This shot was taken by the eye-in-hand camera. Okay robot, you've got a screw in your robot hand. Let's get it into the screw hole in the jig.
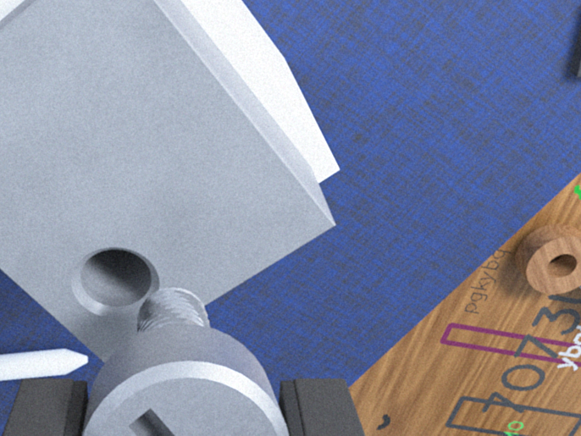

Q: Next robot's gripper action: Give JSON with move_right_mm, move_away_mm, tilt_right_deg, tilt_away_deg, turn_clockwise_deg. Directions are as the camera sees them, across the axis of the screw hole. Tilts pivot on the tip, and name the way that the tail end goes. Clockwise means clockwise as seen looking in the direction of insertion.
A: {"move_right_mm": -13.7, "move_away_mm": 2.1, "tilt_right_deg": -1, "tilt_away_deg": 20, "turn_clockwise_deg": 0}
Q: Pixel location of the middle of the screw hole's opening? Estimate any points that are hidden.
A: (115, 283)
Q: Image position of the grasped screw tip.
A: (172, 319)
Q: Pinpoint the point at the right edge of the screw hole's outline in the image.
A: (151, 285)
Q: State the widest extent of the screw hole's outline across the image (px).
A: 72 px
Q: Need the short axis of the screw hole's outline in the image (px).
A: 57 px
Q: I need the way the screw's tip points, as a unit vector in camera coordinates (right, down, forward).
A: [-0.05, -0.10, 0.99]
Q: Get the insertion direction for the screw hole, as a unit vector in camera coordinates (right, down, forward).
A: [-0.02, -0.43, 0.90]
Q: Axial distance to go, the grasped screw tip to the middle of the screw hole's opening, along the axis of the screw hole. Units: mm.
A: 14 mm
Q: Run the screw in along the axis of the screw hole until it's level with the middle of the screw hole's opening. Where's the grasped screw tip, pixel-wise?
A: (172, 279)
